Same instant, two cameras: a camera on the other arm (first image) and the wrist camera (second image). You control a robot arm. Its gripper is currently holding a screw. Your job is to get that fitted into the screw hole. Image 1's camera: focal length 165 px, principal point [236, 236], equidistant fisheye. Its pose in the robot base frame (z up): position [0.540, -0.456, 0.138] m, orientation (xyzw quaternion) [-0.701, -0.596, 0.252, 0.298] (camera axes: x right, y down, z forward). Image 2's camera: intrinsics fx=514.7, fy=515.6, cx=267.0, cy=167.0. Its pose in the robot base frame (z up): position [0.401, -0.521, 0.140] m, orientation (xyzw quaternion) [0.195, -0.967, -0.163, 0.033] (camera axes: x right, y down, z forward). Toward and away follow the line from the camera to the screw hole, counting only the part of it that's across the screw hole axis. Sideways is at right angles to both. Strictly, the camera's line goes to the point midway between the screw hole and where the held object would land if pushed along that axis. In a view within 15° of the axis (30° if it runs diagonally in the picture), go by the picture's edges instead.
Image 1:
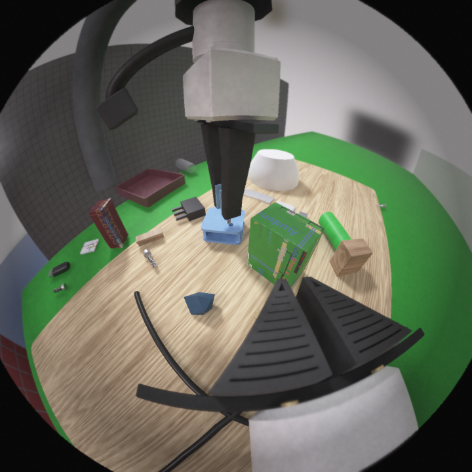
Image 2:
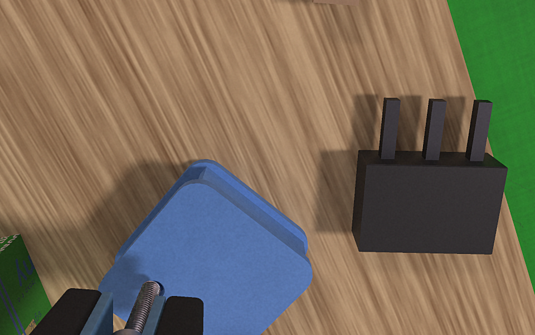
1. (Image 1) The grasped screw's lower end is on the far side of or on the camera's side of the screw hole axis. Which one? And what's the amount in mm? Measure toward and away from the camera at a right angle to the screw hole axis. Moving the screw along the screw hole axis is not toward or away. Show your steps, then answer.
Image 1: tip at [228, 222], screw hole at [231, 224]
Image 2: tip at [151, 288], screw hole at [153, 290]
Let g be the gap along the axis, d the offset away from image 1's camera, and s the offset to the right in image 1
s ≈ -2.5 mm
In image 1 it looks 1.9 mm out along the axis: 0.77 g + 0.64 d + 0.01 s = 1.9
In image 2 it looks -0.8 mm across the axis (right is positive): 0.99 d - 0.14 s = -0.8
Solving: g = 3.5 mm, d = -1.2 mm
Answer: camera's side, 1.2 mm
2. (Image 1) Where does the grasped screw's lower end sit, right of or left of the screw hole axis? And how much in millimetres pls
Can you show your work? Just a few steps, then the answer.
Tip at [228, 222], screw hole at [231, 224]
Gap along the axis ≈ 3.5 mm
Pushed straight in, it lands at [228, 225]
Its miss has a component of 2.3 px left
Scale that way ≈ 0.9 px/mm
Offset = 2.3 / 0.9 = 2.6 mm
Answer: left, 2.6 mm
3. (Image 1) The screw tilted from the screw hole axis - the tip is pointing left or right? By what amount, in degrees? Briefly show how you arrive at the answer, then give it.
Tip at [228, 222]
10 mm back along its center line: [228, 215]
If it were straight, that would be at [228, 215]
The difference has a component of 0.0 px right
At about 0.95 px/mm, that's 0.0 / 0.95 = 0.0 mm
Its back end leans asin(0.0 / 10) = 0° that way
Answer: 0°
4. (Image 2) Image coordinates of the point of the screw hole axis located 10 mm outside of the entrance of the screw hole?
[145, 312]
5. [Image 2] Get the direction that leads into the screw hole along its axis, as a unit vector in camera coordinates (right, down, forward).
[0.00, -0.33, 0.94]
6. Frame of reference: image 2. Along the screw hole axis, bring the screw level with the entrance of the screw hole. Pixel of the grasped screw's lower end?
[153, 281]
